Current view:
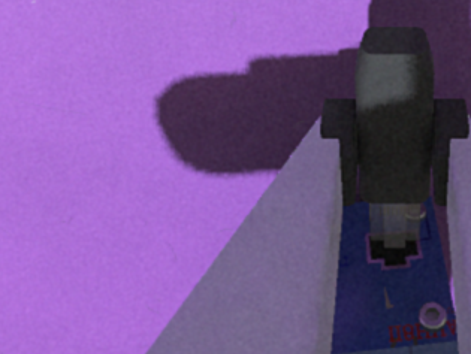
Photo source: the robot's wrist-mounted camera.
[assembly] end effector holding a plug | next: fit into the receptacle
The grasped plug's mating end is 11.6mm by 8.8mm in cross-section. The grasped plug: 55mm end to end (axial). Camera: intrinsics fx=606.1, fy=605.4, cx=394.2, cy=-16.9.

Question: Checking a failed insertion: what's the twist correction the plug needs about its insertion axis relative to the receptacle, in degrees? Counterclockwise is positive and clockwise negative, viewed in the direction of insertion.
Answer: 6°
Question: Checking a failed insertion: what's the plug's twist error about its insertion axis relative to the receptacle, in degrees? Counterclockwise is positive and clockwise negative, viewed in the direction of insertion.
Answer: -6°
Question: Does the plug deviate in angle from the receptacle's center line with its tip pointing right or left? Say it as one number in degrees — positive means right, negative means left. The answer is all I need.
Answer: 0
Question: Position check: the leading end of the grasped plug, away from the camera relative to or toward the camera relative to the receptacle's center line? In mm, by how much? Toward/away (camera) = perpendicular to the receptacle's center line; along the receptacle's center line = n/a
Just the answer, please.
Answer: Toward, 3.6 mm
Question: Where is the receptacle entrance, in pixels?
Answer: (393, 245)
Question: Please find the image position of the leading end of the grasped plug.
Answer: (394, 228)
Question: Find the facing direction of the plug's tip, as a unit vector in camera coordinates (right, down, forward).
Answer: [0.00, 0.88, 0.48]
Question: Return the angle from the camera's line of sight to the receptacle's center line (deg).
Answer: 38 deg
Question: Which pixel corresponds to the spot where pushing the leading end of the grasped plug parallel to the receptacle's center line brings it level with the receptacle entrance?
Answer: (394, 258)
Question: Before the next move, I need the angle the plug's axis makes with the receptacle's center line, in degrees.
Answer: 0 deg
